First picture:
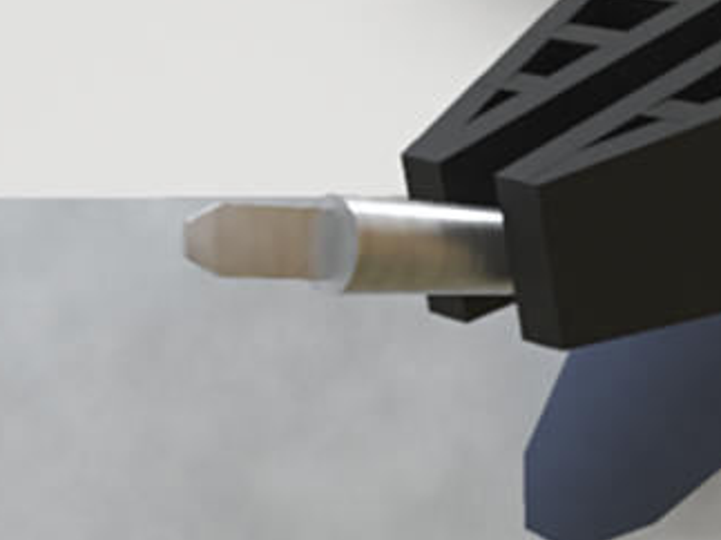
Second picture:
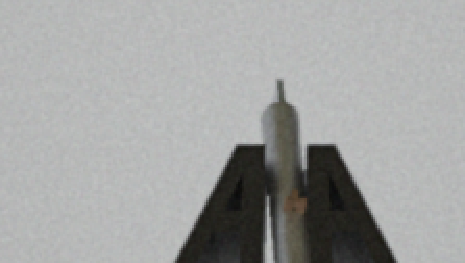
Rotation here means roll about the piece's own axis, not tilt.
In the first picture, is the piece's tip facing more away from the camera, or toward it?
Toward
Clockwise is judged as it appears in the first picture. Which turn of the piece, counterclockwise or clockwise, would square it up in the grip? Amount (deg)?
12° clockwise
